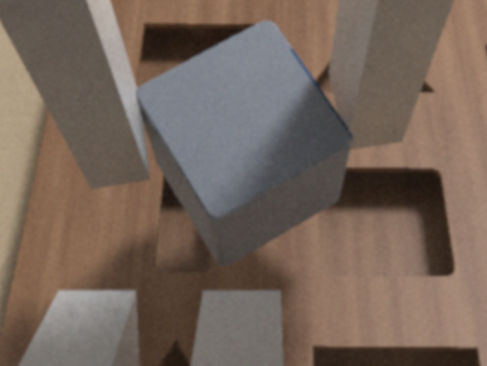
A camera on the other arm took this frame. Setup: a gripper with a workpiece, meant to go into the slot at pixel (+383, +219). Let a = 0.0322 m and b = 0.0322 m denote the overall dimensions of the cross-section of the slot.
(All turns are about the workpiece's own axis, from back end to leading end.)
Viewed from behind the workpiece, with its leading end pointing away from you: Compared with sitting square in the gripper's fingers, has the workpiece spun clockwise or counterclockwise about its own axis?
counterclockwise
